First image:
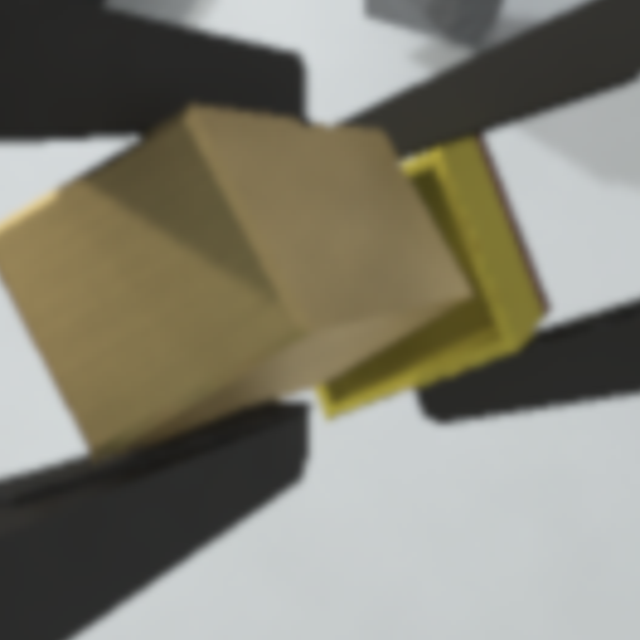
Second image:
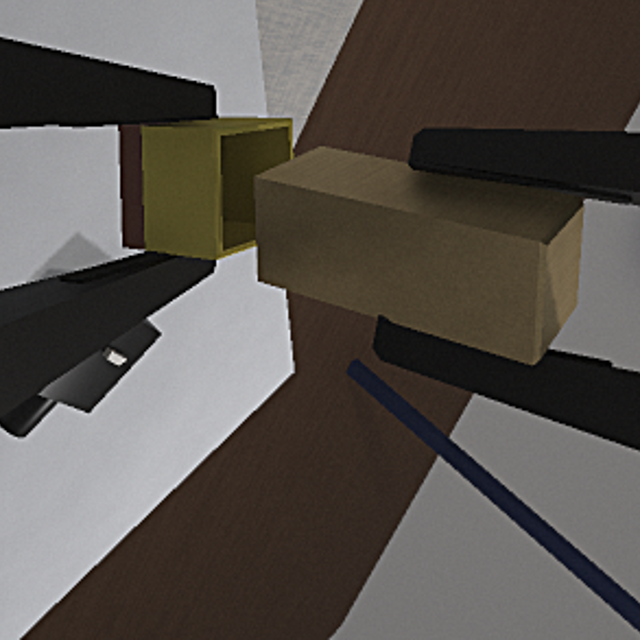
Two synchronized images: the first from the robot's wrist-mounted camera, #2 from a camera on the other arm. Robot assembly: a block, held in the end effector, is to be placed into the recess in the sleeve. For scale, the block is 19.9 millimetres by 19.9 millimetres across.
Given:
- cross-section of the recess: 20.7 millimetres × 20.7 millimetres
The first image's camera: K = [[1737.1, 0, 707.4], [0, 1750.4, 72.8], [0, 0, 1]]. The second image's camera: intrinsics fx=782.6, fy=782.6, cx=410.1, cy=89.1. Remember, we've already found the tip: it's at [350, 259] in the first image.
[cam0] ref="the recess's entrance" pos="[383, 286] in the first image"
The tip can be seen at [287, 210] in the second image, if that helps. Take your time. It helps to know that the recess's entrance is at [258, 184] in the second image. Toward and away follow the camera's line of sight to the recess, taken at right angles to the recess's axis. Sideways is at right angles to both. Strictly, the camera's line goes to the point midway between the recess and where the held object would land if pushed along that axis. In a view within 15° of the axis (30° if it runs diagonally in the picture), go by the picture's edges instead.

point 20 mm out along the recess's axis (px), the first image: [332, 320]
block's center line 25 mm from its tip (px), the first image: [269, 268]
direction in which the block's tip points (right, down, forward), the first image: [0.10, 0.07, 0.99]
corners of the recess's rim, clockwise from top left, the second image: [220, 135], [289, 125], [291, 227], [223, 251]
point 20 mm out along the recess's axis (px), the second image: [347, 191]
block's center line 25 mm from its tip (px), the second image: [403, 238]
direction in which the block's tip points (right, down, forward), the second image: [-0.88, -0.13, 0.46]
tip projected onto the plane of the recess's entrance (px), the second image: [259, 207]
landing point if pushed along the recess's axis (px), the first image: [366, 250]
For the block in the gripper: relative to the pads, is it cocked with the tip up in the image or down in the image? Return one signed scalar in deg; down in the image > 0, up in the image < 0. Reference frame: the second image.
-4
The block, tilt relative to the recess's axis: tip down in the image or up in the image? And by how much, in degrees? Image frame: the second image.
7 deg up
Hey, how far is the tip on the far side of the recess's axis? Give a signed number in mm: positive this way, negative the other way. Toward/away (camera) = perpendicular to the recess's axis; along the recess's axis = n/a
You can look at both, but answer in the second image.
+1.2
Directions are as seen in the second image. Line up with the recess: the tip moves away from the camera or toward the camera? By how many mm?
1.2 mm toward
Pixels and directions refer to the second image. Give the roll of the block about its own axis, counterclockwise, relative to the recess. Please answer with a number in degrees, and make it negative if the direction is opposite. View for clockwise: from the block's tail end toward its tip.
+9
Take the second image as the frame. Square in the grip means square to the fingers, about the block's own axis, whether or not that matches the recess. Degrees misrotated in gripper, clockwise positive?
-30°
